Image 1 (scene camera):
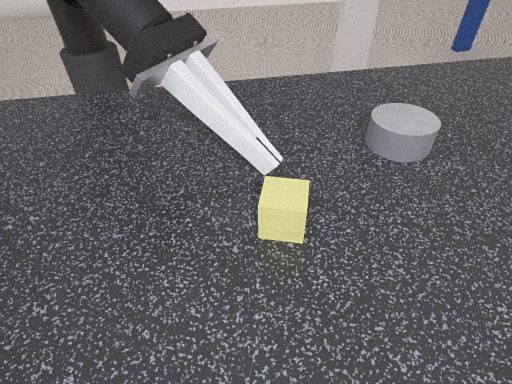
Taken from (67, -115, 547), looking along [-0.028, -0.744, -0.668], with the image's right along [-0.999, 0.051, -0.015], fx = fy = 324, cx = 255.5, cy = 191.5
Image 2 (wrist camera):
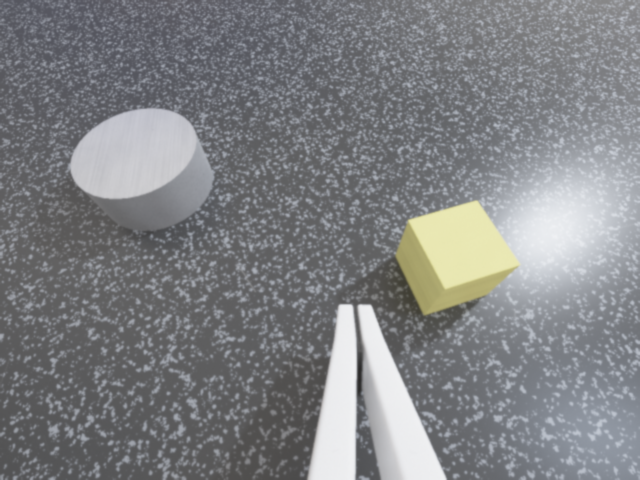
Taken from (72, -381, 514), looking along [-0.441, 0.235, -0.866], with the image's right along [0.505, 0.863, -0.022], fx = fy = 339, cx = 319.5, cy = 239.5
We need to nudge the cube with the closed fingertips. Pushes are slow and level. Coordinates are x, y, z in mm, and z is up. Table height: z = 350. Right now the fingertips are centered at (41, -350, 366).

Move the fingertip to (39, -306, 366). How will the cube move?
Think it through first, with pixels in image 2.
The push goes from (354, 325) to (430, 273).
In image 2, it goes mostly right.
The center of mass is at (449, 259).
The push's line passes through the center of mass.
Pushing right, through the center of mass, slides it with almost no turn.
Answer: It slides along with almost no turn.
